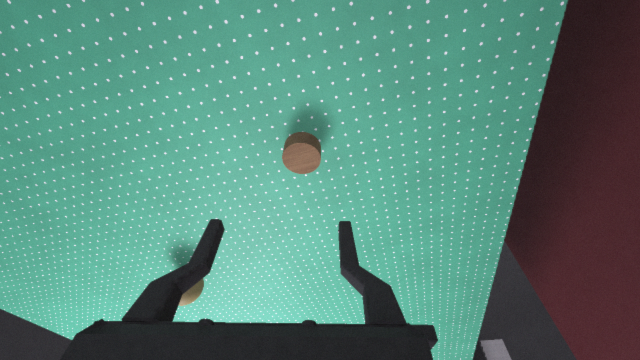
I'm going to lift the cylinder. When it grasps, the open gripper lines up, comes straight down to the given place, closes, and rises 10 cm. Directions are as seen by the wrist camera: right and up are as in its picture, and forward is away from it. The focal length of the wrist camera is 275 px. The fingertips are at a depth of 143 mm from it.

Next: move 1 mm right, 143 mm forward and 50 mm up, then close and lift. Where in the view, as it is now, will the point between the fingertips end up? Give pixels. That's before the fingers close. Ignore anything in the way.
(301, 154)

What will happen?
It's held firmly, and lifts cleanly.
